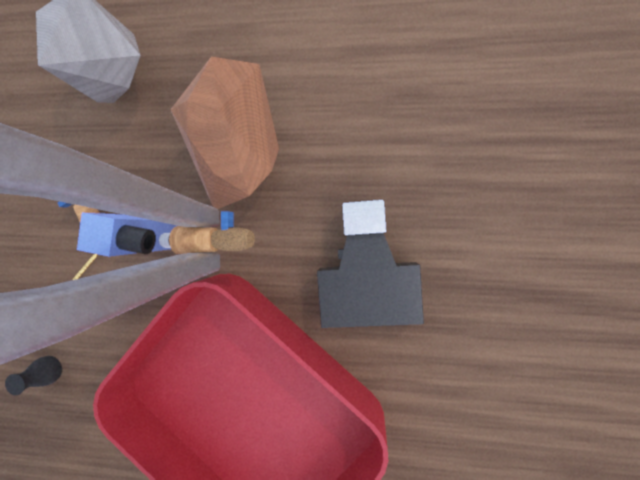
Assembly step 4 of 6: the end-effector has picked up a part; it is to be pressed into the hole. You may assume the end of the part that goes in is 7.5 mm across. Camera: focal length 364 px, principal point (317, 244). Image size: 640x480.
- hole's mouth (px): (148, 242)
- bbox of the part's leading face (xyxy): [159, 234, 167, 246]
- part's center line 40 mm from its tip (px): (234, 239)
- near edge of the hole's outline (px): (144, 241)
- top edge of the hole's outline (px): (150, 234)
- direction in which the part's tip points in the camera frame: [-0.96, 0.01, 0.27]
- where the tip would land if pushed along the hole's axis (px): (152, 238)
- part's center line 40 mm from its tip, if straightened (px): (238, 255)
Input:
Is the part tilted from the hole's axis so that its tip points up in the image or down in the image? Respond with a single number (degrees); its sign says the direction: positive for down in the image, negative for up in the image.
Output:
10.2
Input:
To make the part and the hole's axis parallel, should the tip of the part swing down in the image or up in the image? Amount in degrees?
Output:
up, 10.2 degrees
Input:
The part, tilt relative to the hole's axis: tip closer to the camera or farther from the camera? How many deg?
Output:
farther, 10.3 degrees
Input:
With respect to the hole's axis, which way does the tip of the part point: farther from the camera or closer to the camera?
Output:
farther
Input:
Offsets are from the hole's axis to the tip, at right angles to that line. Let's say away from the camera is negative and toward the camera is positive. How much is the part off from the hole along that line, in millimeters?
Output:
-2.7 mm
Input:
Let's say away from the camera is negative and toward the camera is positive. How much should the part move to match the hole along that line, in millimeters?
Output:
+2.7 mm
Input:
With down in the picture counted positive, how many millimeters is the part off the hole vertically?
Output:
-2.3 mm
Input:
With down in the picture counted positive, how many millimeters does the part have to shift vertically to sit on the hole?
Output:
2.3 mm
